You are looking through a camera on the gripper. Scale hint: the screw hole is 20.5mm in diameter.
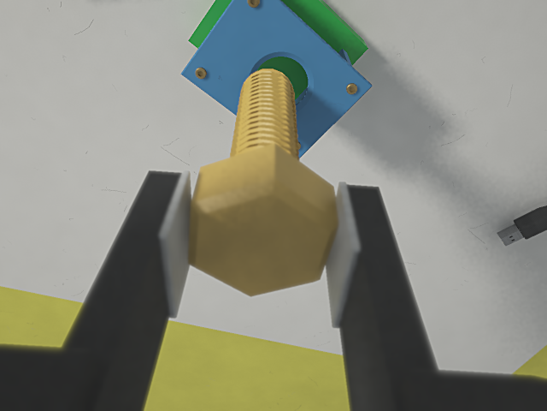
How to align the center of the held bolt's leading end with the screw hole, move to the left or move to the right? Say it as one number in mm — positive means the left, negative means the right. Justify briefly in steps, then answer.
Tip at (267, 94), screw hole at (280, 85)
Gap along the axis ≈ 3.3 mm
Pushed straight in, it lands at (268, 90)
Its miss has a component of 12.5 px to the left
Scale that way ≈ 2.67 px/mm
Offset = 12.5 / 2.67 = 4.7 mm
So: -4.7
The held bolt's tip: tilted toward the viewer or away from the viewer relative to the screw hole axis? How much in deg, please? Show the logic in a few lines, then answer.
If it were straight, the held bolt would be seen about 22° from end-on
It's seen about 24° from end-on
Its rear end leans 24 - 22 = 2° away from the viewer, so its tip points toward the viewer
So: toward, 2°
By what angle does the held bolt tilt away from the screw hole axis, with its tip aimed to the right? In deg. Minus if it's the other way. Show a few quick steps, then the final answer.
Tip at (267, 94)
50 mm back along its center line: (264, 169)
If it were straight, that would be at (261, 164)
The difference has a component of 2.3 px to the right
At about 3.66 px/mm, that's 2.3 / 3.66 = 0.6 mm
Its rear end leans asin(0.6 / 50) = 1° that way, so its tip points to the left
So: -1
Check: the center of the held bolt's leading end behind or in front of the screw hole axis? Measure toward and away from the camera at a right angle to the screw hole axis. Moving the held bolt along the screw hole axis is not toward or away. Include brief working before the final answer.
Tip at (267, 94), screw hole at (280, 85)
Gap along the axis ≈ 3.3 mm
Pushed straight in, it lands at (268, 90)
Its miss has a component of 5.9 px away from the viewer
Scale that way ≈ 2.6 px/mm
Offset = 5.9 / 2.6 = 2.3 mm
So: behind
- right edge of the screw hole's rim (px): (308, 86)
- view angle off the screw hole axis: 21°
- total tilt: 2°
